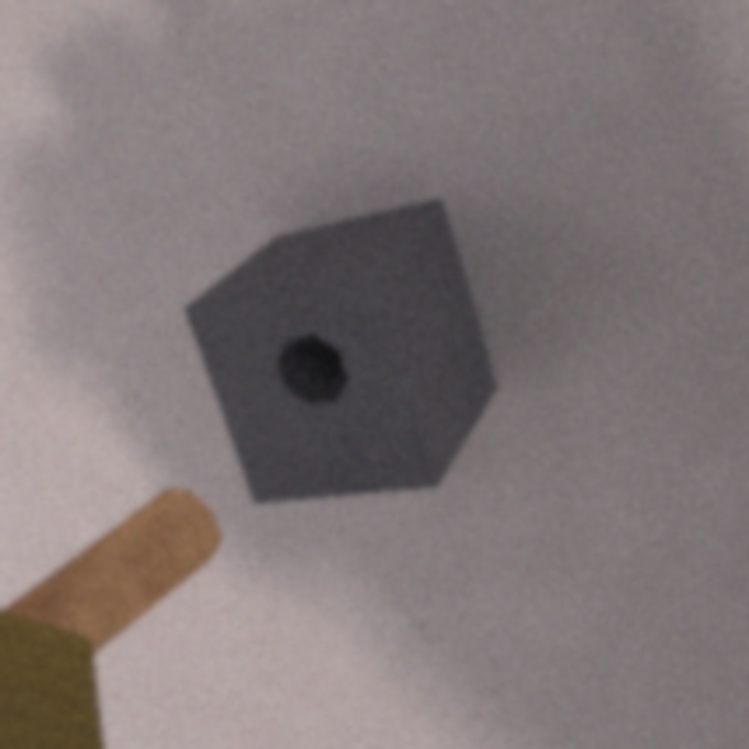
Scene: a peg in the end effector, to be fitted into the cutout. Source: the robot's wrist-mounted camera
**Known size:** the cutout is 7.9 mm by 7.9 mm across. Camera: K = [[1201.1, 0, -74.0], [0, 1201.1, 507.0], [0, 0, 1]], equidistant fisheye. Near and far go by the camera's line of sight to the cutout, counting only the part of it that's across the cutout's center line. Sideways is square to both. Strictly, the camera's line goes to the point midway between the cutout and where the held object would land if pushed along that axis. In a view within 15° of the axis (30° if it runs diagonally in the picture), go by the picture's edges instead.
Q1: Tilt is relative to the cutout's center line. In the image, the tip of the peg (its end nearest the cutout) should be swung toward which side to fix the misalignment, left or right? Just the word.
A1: left
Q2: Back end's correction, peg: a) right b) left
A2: a
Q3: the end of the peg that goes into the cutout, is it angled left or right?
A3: right
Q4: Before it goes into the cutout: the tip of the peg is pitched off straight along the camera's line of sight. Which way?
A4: Toward the lens
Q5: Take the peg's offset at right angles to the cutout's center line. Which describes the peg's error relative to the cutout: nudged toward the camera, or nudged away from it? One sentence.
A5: It's nudged away from the camera.
